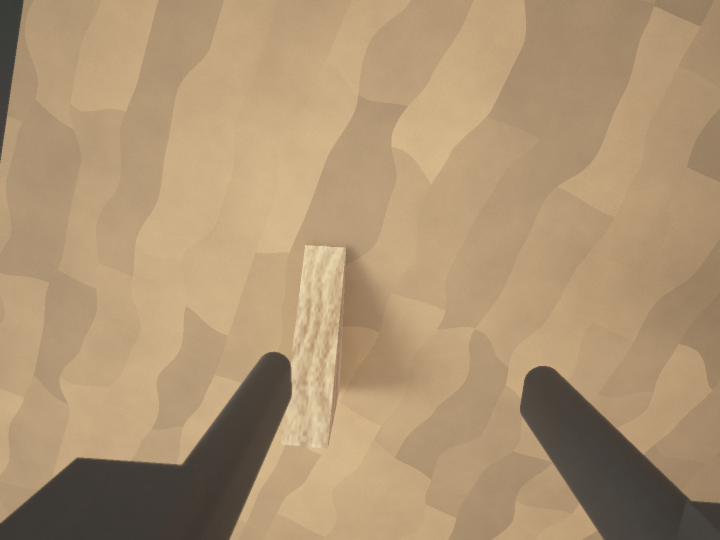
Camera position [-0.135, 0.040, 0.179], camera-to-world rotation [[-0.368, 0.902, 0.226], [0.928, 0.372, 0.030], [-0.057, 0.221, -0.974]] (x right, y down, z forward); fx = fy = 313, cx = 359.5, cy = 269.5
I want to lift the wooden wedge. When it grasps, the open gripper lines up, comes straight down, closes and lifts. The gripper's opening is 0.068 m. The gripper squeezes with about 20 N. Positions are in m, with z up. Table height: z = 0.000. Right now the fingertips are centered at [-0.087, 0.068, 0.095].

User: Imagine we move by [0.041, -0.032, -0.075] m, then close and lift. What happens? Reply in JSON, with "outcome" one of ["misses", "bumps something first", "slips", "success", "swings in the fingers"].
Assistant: {"outcome": "success"}

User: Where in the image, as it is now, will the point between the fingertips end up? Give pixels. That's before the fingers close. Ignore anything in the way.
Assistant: [311, 347]
